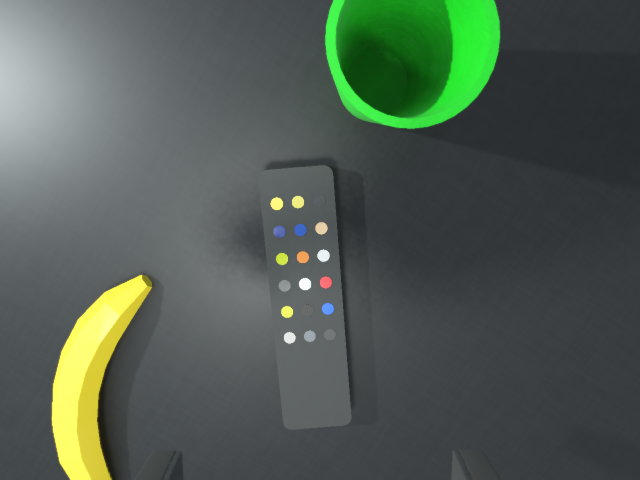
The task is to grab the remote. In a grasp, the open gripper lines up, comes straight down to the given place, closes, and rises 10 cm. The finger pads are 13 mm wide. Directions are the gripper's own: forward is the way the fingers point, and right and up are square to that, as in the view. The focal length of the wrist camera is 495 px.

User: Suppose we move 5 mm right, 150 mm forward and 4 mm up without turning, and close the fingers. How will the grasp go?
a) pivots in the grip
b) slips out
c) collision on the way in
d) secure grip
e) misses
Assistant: d

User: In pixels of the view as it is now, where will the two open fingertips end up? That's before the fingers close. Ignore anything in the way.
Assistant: (257, 308) and (393, 308)

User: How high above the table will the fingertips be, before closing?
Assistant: 8 mm

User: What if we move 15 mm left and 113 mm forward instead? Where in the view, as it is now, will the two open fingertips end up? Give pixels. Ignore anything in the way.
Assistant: (211, 336) and (366, 336)
